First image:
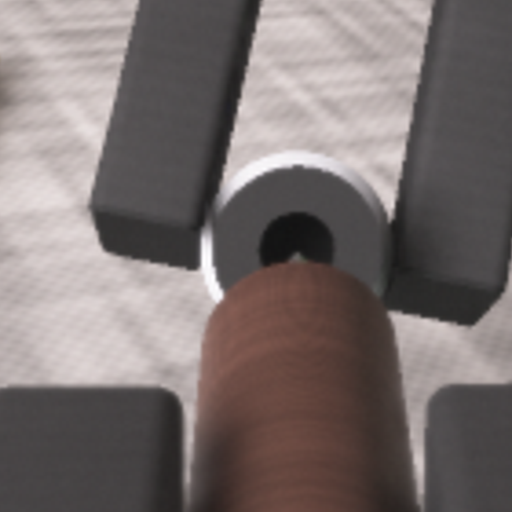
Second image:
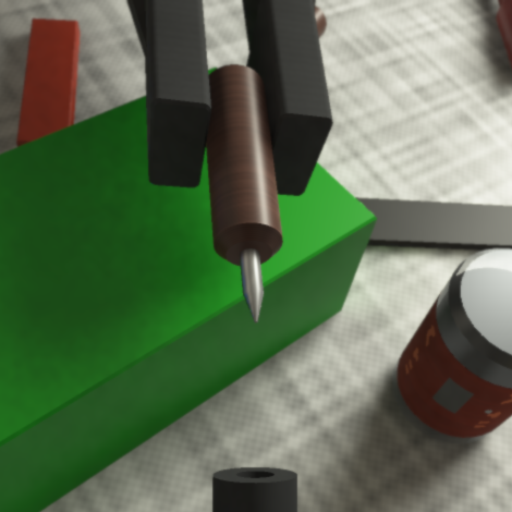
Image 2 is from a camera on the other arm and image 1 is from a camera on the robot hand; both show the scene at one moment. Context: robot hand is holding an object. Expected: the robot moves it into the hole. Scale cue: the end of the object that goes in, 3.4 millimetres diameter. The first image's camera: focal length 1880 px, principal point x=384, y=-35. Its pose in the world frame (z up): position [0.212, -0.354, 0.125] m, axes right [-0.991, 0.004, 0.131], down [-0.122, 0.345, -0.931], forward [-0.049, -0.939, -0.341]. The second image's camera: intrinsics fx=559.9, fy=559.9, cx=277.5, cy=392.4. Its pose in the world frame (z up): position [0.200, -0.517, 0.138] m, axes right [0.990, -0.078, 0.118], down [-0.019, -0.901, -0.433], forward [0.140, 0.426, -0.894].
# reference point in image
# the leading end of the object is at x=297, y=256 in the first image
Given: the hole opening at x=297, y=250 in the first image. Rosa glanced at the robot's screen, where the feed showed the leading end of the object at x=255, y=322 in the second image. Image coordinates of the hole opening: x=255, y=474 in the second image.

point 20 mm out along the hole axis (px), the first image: x=296, y=255
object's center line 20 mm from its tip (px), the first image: x=300, y=393
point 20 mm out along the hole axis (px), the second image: x=255, y=351
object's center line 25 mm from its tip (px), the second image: x=243, y=194
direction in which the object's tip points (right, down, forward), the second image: [0.10, 0.94, -0.32]
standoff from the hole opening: 24.8 mm
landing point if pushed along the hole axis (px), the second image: x=255, y=474
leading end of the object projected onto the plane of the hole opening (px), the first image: x=297, y=250
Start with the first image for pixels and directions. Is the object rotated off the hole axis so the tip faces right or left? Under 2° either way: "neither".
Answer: neither
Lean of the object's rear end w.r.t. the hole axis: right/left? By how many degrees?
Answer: 1° right
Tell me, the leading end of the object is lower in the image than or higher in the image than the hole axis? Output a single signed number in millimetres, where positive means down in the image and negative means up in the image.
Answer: 0.0
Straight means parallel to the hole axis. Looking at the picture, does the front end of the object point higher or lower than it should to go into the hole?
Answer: higher
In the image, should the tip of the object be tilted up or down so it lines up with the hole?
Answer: down
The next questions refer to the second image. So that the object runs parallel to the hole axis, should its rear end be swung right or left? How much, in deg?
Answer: 5° right
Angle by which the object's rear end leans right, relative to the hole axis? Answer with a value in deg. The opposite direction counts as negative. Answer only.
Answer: -5
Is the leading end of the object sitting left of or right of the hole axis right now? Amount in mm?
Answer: 0.0 mm
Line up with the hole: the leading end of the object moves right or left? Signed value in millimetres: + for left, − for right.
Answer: 0.0
